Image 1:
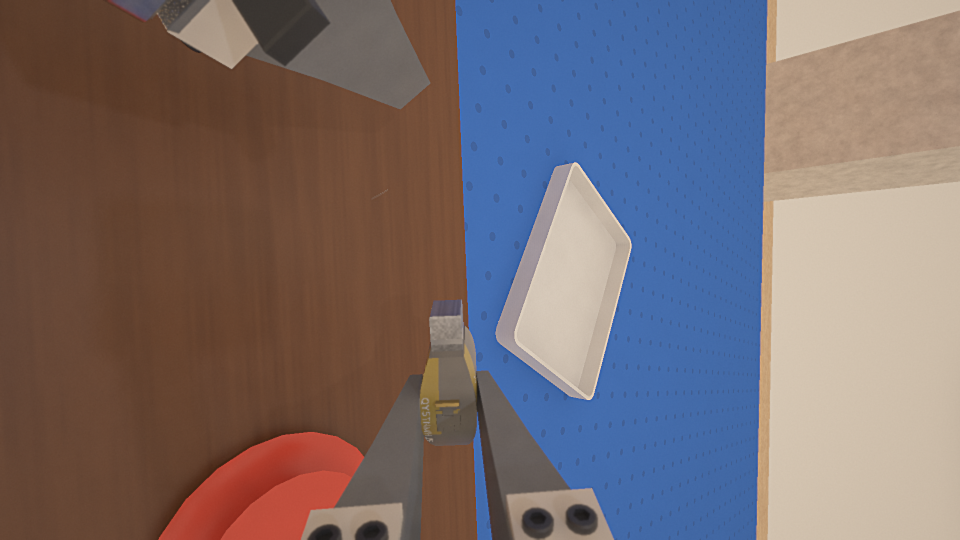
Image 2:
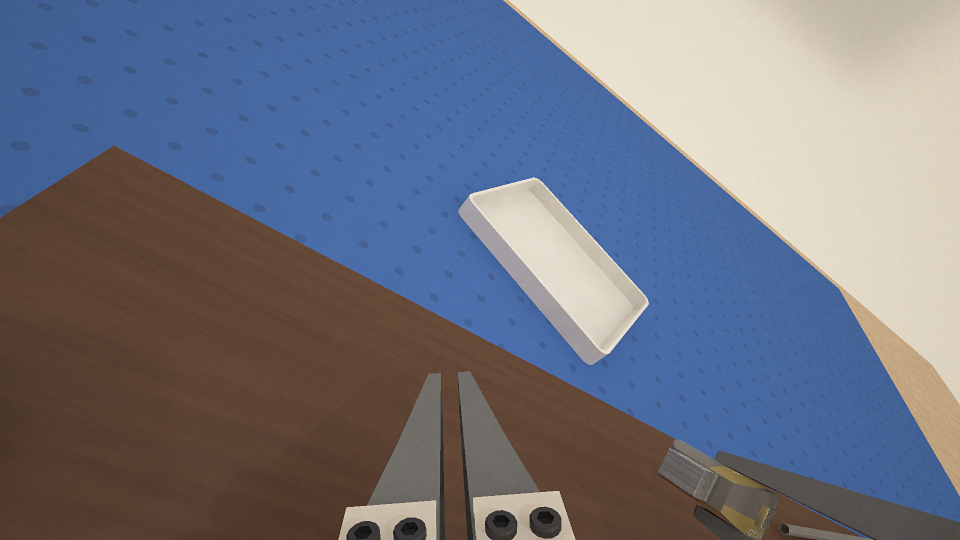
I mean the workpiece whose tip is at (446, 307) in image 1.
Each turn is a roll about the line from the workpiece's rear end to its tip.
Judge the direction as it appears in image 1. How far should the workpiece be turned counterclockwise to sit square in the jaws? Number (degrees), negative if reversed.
+4
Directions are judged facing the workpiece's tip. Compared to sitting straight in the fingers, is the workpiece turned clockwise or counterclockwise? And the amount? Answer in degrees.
clockwise, 4°
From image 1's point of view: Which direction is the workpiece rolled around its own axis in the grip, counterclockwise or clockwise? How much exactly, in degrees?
clockwise, 4°
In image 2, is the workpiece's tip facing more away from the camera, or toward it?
toward
